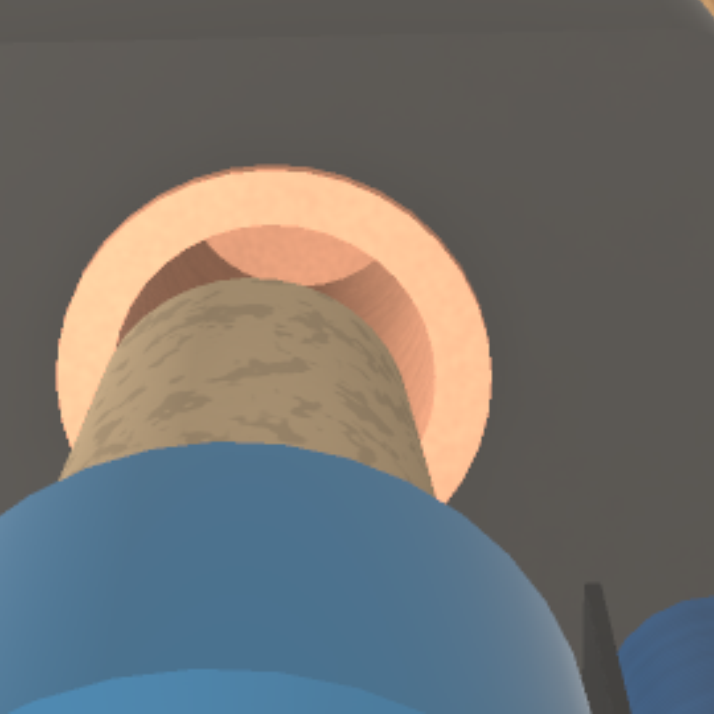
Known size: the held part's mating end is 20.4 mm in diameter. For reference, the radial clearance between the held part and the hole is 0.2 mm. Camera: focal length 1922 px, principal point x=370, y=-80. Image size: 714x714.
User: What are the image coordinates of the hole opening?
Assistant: x=274, y=379
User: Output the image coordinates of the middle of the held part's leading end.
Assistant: x=252, y=427
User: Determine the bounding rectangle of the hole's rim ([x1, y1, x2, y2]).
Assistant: [113, 226, 434, 529]
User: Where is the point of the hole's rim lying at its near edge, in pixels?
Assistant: x=294, y=226
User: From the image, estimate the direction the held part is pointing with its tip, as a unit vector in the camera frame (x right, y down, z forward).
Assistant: [-0.03, -0.20, 0.98]
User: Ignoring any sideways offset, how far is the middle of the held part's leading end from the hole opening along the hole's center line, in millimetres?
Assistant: 19 mm
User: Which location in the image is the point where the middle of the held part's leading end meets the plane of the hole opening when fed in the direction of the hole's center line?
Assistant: x=269, y=302
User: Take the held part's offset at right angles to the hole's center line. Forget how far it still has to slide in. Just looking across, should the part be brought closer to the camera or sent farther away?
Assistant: farther away
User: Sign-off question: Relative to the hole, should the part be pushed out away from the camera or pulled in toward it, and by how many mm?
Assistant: Out away from the camera, 5 mm
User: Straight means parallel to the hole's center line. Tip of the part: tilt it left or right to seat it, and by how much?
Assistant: Right by 2°
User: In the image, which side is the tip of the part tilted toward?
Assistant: Left
